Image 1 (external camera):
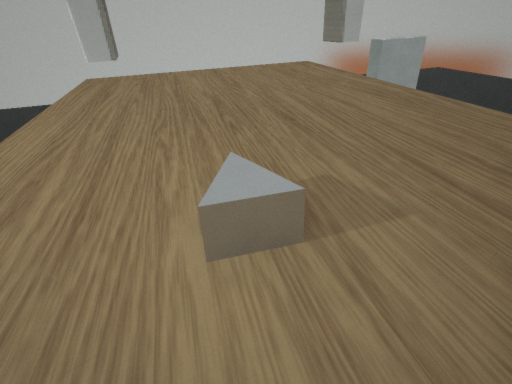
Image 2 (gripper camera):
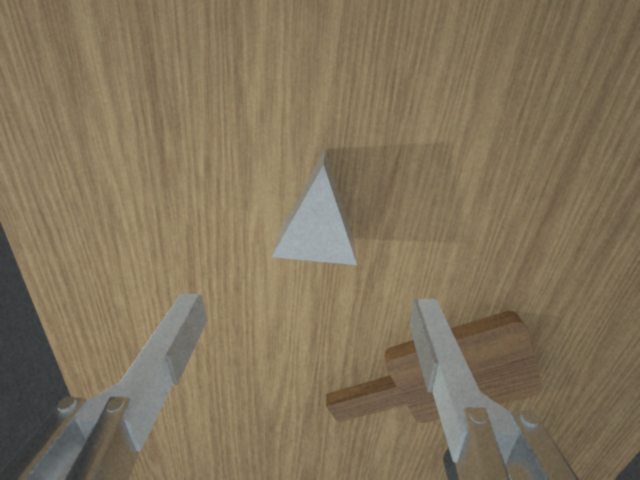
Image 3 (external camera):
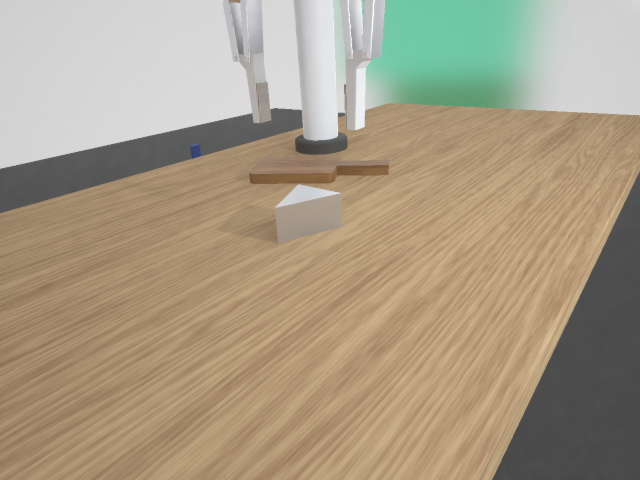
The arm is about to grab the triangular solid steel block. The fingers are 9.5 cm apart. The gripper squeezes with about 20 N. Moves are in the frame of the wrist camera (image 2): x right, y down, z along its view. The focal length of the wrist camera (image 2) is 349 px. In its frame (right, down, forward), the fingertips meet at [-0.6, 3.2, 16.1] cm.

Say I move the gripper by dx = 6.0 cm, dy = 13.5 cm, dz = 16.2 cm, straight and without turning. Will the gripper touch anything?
No.

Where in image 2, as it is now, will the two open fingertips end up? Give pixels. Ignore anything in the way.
[326, 418] and [430, 422]

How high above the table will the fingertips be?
2.3 cm
